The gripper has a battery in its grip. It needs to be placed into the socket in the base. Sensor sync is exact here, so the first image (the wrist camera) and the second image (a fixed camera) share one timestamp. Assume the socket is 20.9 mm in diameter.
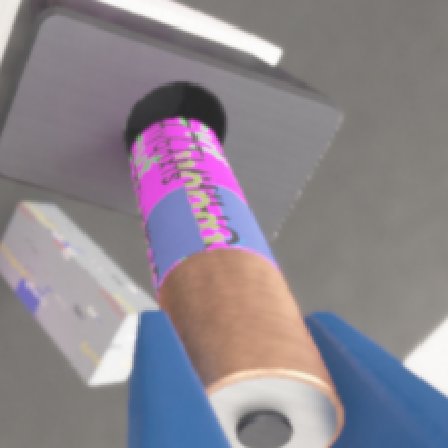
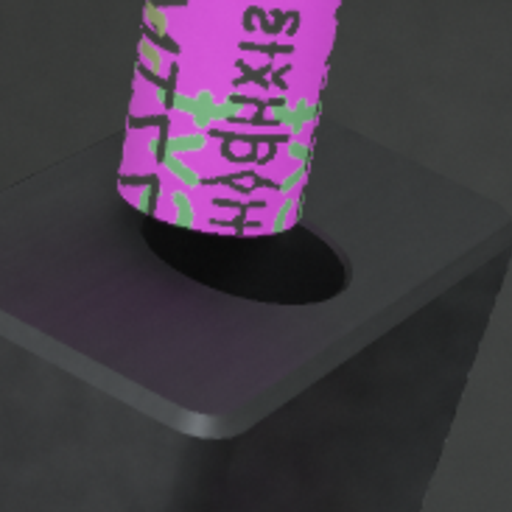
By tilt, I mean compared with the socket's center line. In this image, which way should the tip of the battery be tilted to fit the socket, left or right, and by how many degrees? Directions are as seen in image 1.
Left, 6 degrees

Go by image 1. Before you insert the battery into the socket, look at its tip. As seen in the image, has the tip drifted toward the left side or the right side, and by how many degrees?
The right side, 6 degrees

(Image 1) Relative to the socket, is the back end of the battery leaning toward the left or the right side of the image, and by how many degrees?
Toward the left side, 6 degrees

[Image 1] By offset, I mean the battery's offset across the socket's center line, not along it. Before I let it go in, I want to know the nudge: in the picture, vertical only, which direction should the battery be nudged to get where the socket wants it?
Up

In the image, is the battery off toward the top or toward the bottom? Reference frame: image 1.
Bottom

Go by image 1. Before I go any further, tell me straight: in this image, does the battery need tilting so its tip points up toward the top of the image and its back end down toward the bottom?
No

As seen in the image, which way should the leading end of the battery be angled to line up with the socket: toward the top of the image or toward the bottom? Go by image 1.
bottom

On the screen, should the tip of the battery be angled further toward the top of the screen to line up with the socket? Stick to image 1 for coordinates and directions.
No
